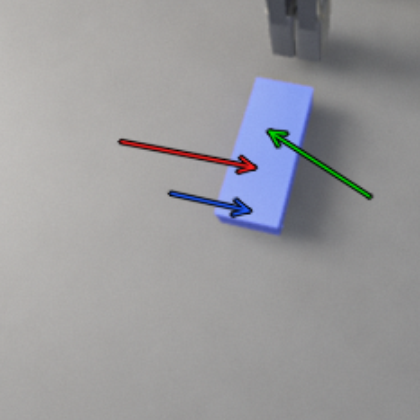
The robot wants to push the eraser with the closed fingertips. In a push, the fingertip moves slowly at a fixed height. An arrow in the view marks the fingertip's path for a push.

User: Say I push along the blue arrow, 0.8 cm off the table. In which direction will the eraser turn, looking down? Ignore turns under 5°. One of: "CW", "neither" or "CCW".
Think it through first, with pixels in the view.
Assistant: The push goes from (170, 193) to (248, 210).
In the view, it goes mostly right.
The center of mass is at (268, 153).
The push's line passes below the center of mass.
Pushing right, below the center of mass, turns it counterclockwise.
Answer: CCW
